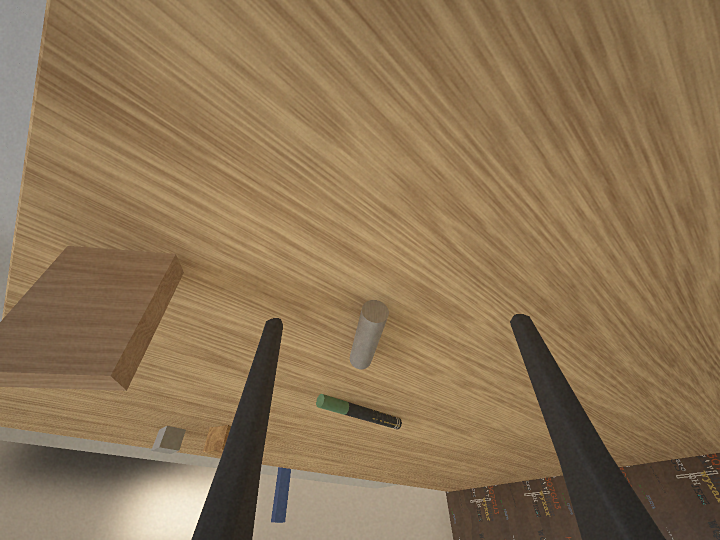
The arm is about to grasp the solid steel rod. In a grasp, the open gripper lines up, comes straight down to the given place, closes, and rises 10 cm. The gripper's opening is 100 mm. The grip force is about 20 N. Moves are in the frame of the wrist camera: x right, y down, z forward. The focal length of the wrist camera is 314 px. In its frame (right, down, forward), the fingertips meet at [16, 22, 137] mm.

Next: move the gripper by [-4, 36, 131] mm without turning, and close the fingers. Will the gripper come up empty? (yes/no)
no

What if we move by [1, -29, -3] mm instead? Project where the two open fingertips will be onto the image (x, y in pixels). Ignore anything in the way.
[283, 255] and [517, 251]
